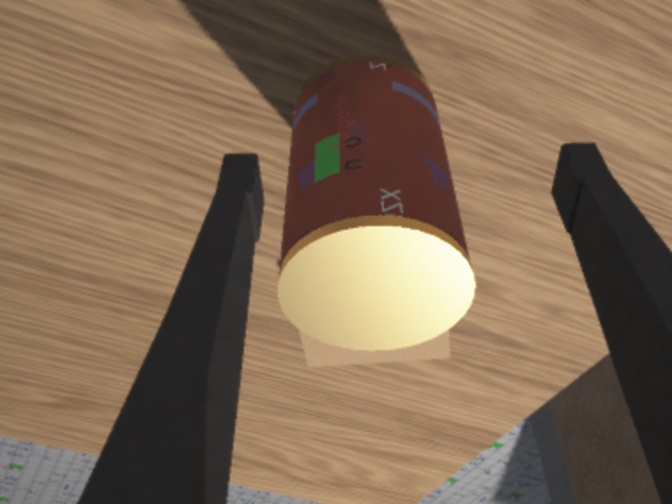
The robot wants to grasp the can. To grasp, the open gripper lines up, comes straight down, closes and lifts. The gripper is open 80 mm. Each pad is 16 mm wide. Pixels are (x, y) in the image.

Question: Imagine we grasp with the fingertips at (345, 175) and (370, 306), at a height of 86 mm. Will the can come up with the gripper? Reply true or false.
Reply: true
